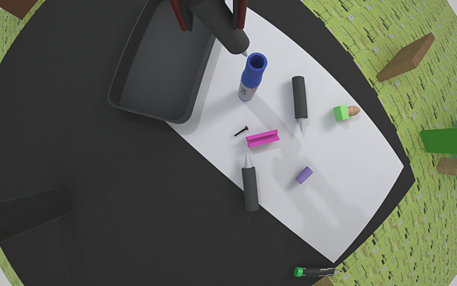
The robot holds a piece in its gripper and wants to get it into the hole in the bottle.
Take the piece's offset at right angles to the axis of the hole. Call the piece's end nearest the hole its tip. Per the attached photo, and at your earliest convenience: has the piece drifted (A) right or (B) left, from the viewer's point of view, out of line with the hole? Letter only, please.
B
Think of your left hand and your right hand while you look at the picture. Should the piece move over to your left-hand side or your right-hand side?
It should move over to the right-hand side.
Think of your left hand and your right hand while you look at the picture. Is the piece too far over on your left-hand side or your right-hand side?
It's too far over on the left-hand side.
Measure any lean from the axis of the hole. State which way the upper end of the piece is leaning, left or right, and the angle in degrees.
Left, 23.0 degrees
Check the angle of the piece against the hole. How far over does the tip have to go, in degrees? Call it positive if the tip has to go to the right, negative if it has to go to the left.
-23.0°
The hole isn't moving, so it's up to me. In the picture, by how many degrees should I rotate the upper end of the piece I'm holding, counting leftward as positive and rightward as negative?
-23.0°
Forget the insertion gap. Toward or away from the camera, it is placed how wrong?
Too far away from the camera
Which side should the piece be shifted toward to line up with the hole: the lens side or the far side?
the lens side
